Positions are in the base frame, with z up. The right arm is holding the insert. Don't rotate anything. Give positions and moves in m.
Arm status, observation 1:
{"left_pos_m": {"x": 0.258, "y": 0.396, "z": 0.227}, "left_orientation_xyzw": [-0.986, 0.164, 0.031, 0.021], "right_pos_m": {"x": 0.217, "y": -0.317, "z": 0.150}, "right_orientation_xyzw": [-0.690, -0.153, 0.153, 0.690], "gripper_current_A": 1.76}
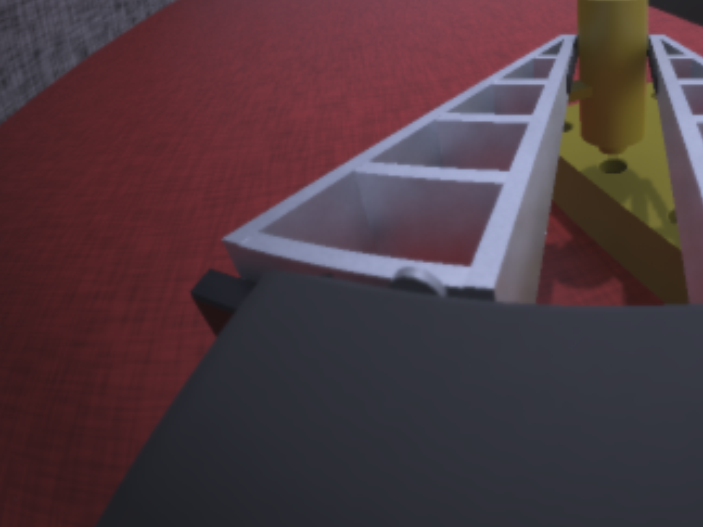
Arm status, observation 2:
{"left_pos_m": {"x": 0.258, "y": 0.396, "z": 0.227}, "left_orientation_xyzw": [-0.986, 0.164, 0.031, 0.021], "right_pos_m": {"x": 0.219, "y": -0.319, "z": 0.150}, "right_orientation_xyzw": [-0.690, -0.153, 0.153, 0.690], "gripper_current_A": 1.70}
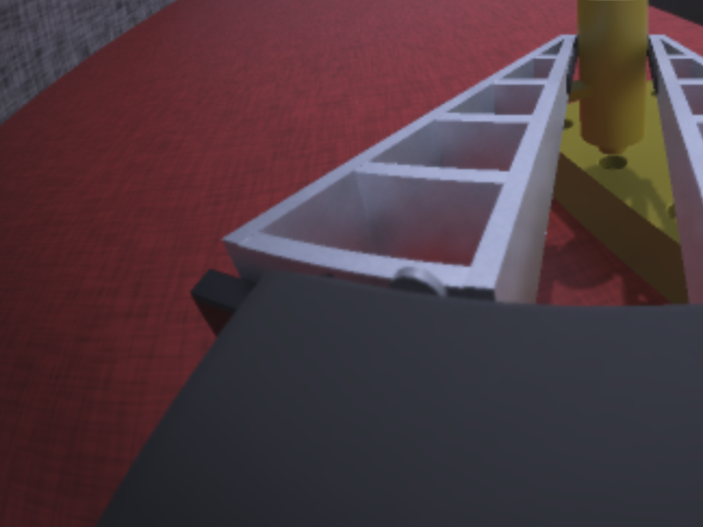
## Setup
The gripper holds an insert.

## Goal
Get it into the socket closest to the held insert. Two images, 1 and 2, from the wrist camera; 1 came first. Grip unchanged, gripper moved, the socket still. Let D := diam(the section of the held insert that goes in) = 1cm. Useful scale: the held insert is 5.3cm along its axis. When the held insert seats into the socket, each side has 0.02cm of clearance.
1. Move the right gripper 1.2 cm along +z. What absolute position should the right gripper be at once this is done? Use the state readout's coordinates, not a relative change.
{"x": 0.219, "y": -0.319, "z": 0.162}

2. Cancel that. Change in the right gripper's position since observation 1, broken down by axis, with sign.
{"x": 0.002, "y": -0.002, "z": 0.000}

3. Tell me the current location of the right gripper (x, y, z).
{"x": 0.219, "y": -0.319, "z": 0.150}
